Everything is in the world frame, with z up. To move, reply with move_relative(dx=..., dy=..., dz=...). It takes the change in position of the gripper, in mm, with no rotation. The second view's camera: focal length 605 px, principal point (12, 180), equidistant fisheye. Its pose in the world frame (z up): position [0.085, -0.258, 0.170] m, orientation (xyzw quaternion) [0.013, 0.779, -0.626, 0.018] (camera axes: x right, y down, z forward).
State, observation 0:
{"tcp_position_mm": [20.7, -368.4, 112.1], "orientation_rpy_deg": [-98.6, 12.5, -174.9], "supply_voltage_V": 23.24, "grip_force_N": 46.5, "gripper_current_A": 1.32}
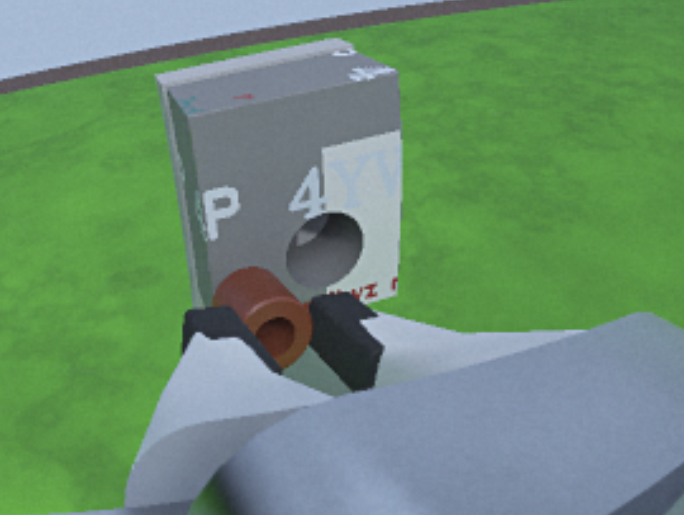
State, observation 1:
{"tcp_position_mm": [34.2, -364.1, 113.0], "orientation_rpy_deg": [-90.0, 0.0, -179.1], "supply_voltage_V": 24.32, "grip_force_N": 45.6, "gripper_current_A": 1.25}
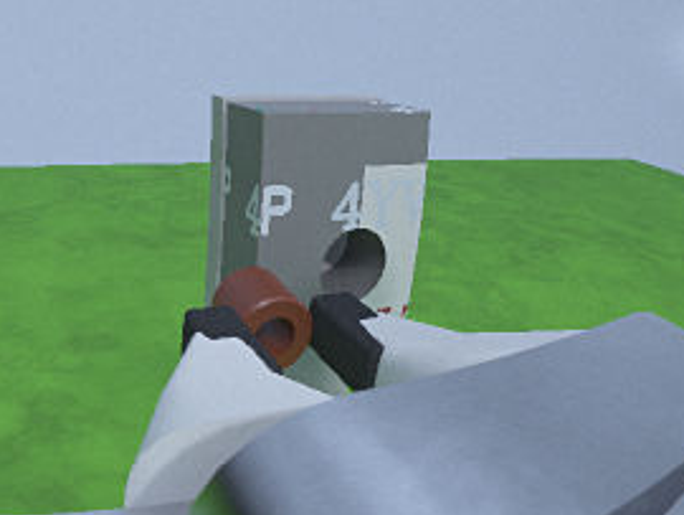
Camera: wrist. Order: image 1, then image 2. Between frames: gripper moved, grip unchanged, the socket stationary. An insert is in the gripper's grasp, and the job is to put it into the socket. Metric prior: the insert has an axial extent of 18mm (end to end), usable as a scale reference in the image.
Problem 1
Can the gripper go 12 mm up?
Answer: move_relative(dx=0.0, dy=0.0, dz=12.0)
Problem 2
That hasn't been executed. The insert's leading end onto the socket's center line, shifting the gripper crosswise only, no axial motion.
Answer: move_relative(dx=-32.6, dy=0.0, dz=3.6)
